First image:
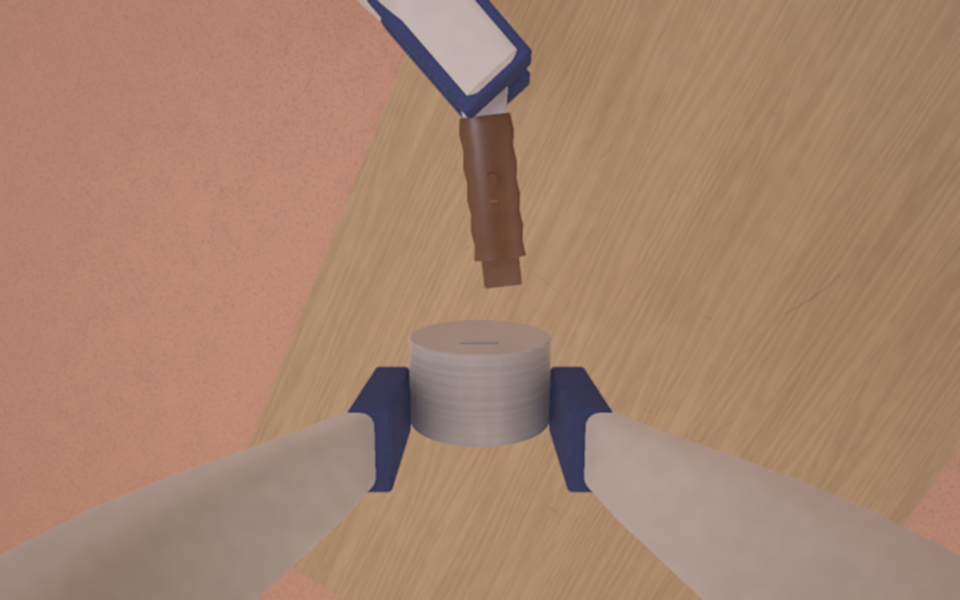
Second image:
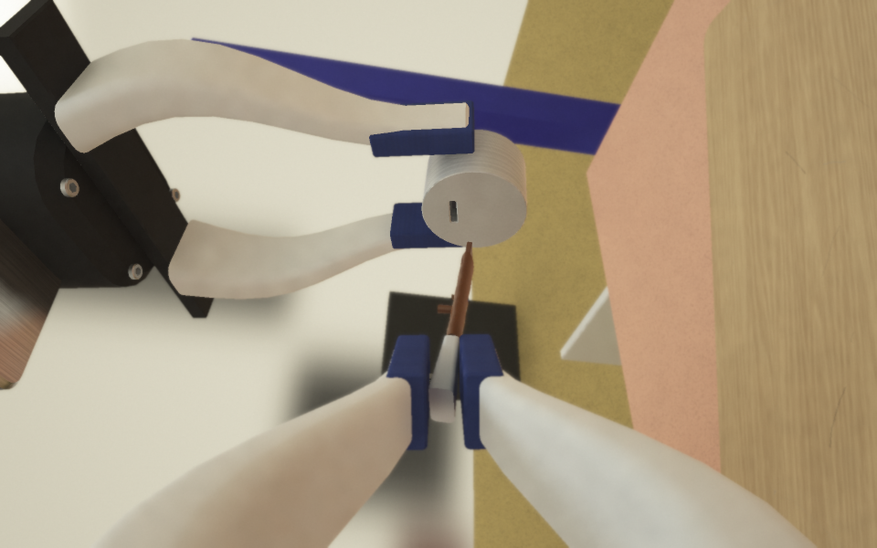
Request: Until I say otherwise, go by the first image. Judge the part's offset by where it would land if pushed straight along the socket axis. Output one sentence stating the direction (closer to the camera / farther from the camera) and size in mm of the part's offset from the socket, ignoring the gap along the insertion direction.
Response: The part is 5 mm farther from the camera.

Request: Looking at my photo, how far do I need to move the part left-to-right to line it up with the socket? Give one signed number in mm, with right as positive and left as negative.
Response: -5 mm

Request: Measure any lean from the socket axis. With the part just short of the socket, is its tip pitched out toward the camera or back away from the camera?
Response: Back away from the camera

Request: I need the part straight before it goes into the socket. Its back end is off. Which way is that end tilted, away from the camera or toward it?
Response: Toward the camera.

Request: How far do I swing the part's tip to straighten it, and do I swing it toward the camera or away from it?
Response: 5°, toward the camera

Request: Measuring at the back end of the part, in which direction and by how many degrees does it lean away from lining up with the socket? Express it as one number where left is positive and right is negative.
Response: +7°

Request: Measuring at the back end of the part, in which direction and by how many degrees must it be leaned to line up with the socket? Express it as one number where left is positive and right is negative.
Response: -7°

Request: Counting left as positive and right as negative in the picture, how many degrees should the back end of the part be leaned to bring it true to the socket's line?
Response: -7°
